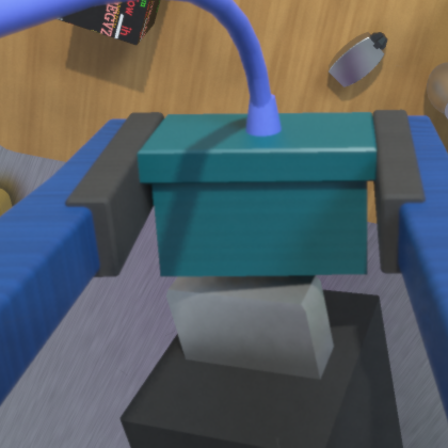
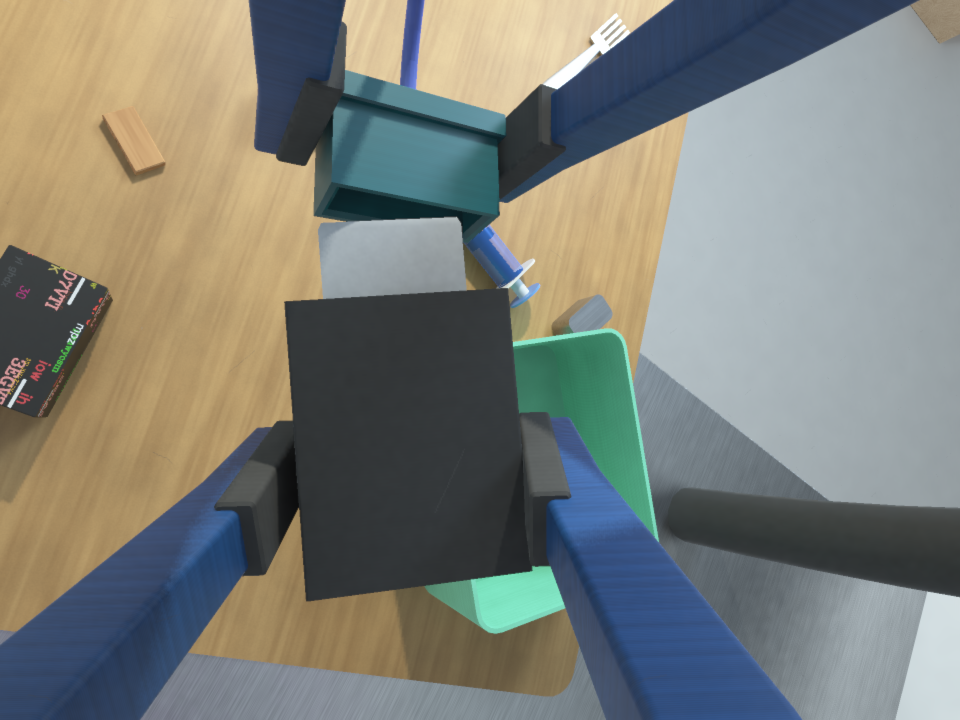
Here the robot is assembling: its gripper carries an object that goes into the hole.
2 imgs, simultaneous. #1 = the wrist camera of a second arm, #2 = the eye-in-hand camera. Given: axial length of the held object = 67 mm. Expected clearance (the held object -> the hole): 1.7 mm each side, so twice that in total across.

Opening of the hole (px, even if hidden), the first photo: (269, 251)
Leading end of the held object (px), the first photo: (241, 282)
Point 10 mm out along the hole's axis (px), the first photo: (271, 299)
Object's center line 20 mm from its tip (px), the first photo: (262, 364)
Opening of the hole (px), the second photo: (407, 215)
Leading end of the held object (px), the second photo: (389, 224)
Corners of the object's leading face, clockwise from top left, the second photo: (321, 222), (456, 217), (452, 226), (324, 232)
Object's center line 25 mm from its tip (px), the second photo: (399, 347)
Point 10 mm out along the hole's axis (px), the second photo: (407, 260)
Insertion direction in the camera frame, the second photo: [-0.03, -0.98, 0.22]
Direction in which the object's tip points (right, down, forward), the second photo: [-0.08, -1.00, 0.04]
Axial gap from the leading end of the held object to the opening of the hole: 0.0043 m
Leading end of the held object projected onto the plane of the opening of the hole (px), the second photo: (389, 205)
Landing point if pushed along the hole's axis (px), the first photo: (239, 261)
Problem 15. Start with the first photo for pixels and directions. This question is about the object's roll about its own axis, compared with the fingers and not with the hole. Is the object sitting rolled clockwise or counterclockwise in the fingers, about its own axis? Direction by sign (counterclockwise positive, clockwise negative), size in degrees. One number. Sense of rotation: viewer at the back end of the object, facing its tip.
-9
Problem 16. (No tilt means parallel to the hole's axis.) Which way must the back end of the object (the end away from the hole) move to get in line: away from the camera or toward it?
Toward it
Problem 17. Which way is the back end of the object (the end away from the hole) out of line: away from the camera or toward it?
Away from the camera
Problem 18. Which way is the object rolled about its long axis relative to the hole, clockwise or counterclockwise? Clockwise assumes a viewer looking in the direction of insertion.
Counterclockwise
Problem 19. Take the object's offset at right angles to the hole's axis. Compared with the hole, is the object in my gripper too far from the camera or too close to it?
It's too close to the camera.
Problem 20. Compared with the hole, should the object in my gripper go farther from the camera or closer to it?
It should go farther from the camera.
